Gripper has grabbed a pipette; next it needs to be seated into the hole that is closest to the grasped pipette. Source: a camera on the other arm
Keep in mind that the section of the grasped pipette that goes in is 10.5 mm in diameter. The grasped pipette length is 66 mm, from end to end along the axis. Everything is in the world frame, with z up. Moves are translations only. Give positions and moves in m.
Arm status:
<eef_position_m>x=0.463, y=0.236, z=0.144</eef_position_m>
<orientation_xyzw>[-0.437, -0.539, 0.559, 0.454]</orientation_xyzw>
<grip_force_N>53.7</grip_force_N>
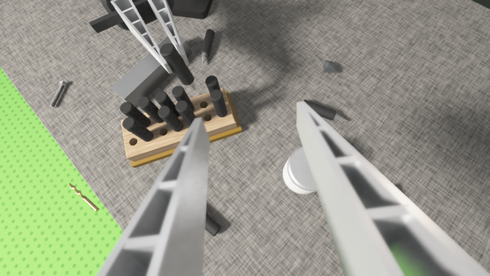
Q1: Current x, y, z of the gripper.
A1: x=0.463, y=0.236, z=0.144

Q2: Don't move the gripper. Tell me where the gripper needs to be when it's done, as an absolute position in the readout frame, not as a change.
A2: x=0.463, y=0.236, z=0.144
